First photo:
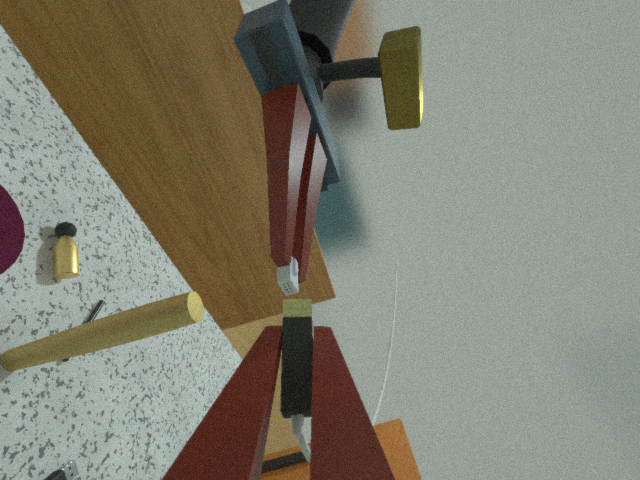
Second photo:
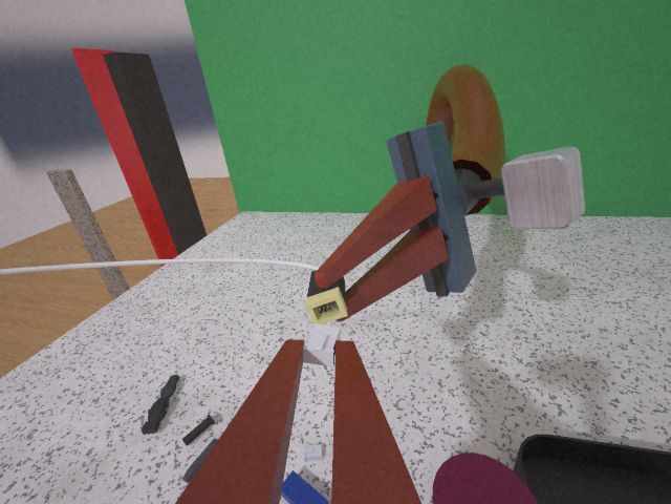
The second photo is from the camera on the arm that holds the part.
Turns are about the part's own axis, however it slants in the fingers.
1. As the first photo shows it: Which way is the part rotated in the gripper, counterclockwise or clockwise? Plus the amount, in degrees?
clockwise, 1°
